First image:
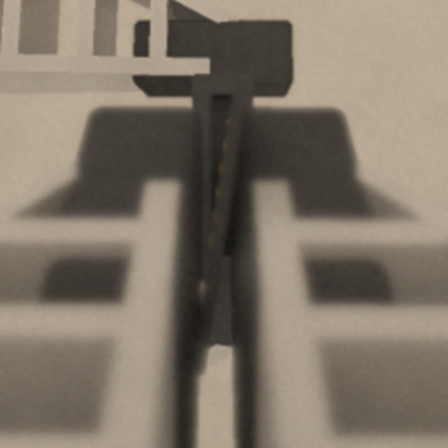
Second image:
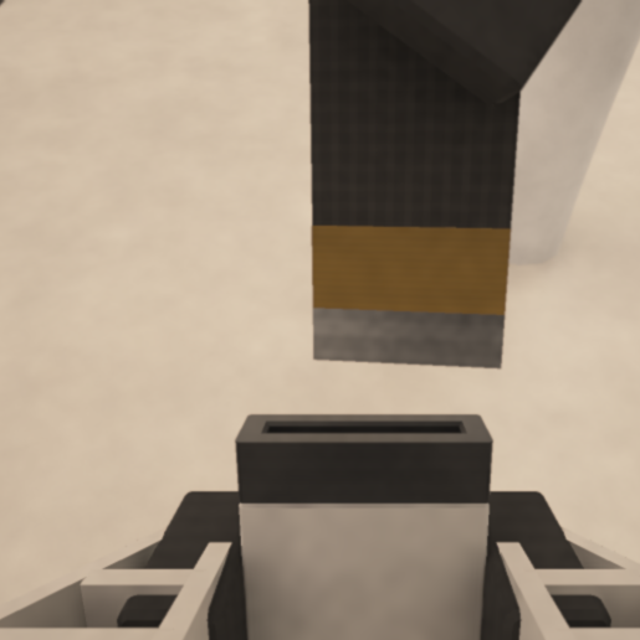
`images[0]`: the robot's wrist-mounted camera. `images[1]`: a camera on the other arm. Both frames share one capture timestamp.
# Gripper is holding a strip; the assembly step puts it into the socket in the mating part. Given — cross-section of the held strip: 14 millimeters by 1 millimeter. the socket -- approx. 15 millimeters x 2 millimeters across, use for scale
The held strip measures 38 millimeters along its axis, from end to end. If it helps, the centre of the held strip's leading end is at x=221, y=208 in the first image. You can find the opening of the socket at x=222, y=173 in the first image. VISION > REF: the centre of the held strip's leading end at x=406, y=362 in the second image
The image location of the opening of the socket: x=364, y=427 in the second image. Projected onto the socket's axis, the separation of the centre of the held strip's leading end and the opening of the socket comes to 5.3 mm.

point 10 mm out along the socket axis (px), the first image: x=223, y=170
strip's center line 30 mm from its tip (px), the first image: x=220, y=217
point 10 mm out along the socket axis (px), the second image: x=364, y=299
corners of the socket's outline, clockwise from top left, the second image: x=269, y=422, x=459, y=422, x=462, y=432, x=265, y=432
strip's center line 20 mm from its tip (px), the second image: x=413, y=73
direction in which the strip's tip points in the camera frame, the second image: [-0.01, 0.96, 0.28]
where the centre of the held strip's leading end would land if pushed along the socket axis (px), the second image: x=404, y=427
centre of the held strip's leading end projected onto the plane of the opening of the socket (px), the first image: x=221, y=207
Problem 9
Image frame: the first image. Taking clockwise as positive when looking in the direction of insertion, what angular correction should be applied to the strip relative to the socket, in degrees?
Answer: -9°
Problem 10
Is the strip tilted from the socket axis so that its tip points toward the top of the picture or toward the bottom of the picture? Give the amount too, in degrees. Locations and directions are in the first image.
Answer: 0°
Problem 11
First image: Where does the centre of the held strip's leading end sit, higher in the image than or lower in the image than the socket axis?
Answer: lower
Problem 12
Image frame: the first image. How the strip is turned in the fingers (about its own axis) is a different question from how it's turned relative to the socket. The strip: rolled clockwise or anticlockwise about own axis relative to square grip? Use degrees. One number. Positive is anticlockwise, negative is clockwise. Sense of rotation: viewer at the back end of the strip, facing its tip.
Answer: -9
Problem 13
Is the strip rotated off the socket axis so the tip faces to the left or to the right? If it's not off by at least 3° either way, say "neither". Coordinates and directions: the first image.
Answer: neither
